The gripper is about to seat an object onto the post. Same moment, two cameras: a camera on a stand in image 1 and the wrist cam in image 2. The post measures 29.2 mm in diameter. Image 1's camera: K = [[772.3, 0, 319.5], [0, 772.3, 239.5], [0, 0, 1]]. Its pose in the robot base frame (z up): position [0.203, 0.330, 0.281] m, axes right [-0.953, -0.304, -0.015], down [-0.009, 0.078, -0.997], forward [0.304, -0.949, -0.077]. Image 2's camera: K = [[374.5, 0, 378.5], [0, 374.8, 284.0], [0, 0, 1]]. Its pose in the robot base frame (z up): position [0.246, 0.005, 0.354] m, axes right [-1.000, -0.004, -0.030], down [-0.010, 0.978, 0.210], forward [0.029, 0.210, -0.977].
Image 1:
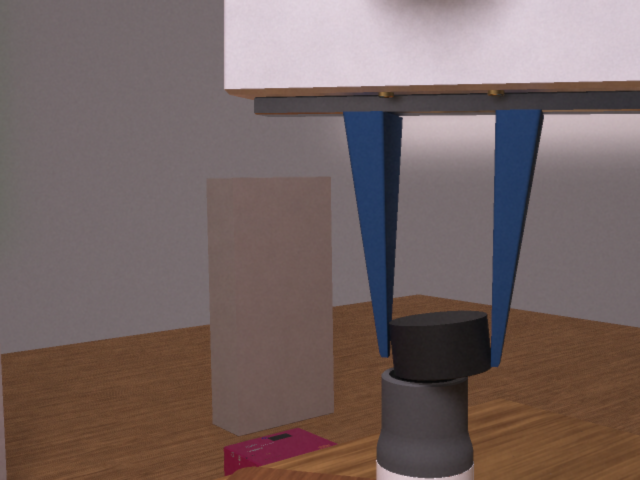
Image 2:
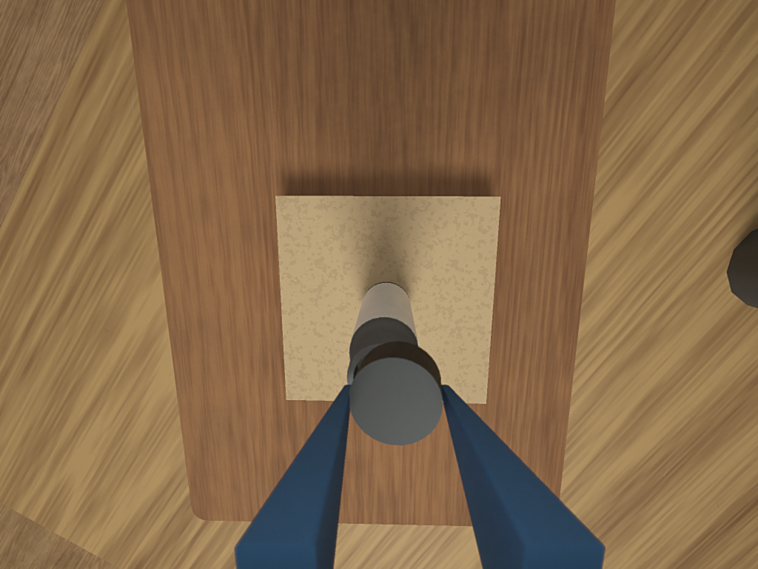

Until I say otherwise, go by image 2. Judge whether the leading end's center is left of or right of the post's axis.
Right
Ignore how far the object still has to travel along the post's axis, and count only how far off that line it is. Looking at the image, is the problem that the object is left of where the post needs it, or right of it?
It's right of it.
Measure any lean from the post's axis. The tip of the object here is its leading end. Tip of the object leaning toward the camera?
No
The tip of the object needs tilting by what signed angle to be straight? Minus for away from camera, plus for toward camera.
+2°
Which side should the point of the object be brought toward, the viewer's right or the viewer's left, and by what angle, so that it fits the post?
The viewer's left, 6°
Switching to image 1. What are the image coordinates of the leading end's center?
(443, 369)
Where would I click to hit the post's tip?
(424, 374)
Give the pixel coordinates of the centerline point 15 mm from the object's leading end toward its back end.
(438, 325)
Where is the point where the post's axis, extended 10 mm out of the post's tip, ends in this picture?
(424, 345)
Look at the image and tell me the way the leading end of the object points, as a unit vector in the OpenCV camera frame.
[0.11, 0.99, 0.02]
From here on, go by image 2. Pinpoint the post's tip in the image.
(383, 378)
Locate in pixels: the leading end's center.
(399, 380)
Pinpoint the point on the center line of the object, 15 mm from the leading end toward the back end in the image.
(395, 399)
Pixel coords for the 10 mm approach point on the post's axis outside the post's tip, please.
(382, 390)
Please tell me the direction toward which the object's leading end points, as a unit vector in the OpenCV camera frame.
[0.14, -0.18, 0.97]
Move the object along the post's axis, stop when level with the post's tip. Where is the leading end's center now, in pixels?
(398, 378)
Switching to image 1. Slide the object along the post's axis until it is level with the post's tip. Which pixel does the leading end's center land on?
(443, 375)
